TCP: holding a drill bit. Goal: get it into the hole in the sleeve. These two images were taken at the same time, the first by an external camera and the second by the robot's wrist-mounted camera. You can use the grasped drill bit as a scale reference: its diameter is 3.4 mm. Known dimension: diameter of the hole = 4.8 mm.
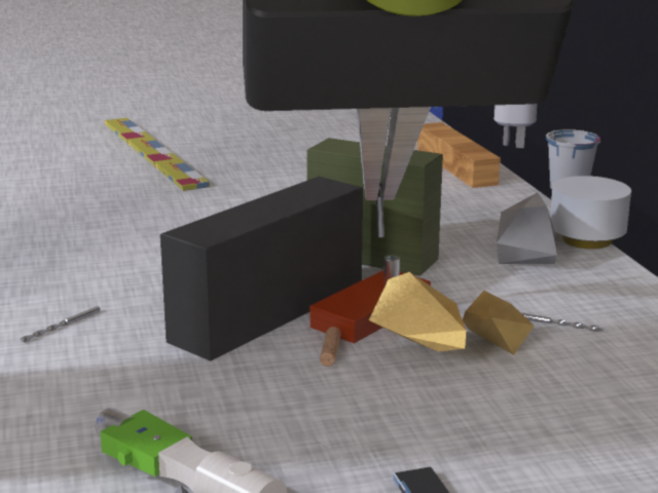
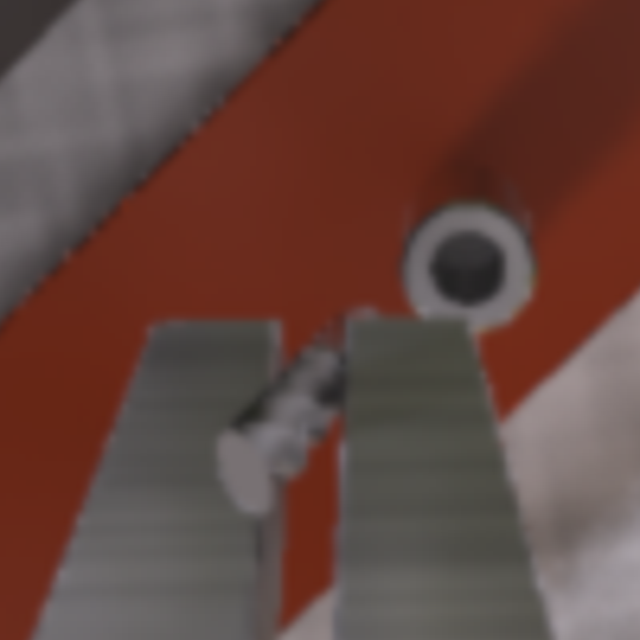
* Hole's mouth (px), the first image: [391, 257]
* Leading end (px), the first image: [381, 237]
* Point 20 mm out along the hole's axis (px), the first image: [392, 222]
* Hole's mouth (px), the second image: [468, 268]
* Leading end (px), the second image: [359, 335]
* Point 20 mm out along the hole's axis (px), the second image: [471, 334]
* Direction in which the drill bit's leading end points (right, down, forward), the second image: [0.01, -0.15, 0.99]
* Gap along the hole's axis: 12.6 mm
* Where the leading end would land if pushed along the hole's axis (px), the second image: [366, 293]
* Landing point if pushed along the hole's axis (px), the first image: [380, 259]
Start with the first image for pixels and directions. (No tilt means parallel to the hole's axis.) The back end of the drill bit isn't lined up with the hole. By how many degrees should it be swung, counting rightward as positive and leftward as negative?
+4°
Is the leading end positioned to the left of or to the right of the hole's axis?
Left
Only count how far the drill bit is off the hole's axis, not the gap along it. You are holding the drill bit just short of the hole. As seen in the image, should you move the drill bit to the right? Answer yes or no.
Yes
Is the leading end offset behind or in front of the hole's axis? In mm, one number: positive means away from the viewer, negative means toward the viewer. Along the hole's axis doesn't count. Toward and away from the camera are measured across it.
-2.6
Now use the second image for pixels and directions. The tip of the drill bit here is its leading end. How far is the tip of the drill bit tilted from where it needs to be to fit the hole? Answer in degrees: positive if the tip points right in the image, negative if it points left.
+3°
